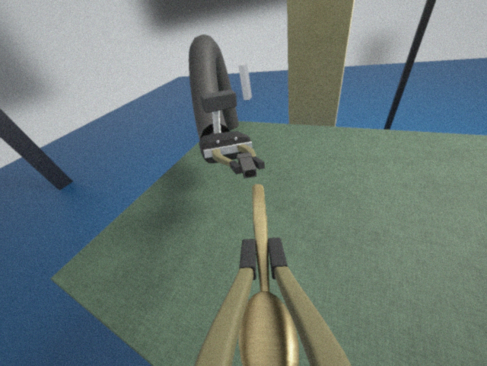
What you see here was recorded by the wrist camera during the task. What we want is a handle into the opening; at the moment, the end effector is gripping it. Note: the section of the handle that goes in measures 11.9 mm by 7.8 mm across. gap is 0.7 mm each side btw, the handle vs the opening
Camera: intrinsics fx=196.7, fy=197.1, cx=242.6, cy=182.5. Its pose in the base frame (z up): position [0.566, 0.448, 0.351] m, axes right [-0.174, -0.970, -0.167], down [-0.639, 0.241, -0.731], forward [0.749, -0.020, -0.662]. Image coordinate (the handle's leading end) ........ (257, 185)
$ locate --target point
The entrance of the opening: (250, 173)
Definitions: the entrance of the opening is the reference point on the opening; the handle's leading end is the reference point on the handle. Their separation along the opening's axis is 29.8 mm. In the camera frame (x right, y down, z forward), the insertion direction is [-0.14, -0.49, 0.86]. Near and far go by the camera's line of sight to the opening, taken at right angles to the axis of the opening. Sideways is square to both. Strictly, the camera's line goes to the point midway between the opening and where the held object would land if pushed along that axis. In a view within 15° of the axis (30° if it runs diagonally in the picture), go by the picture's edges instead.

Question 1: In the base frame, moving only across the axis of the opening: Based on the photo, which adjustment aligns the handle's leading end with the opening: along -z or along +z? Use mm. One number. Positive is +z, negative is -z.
0

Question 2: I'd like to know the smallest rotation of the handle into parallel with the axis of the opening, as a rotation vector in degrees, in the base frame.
[2, -2, 9]

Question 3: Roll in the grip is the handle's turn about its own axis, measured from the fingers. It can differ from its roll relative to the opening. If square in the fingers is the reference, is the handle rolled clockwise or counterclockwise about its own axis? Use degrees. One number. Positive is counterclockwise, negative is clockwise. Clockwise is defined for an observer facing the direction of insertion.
-8.9

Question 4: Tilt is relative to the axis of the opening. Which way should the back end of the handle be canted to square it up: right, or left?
It should be canted right.

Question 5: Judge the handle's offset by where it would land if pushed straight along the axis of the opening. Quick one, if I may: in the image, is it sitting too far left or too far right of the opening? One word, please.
right

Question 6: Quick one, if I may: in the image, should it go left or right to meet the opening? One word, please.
left

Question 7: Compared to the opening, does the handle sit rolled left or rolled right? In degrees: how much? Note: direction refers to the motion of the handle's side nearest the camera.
8.7° right
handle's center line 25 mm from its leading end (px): (258, 199)
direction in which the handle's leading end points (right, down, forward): [0.03, -0.50, 0.86]
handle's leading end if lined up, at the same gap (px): (255, 186)
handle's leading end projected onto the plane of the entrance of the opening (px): (252, 173)
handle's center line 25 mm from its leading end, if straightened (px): (262, 199)
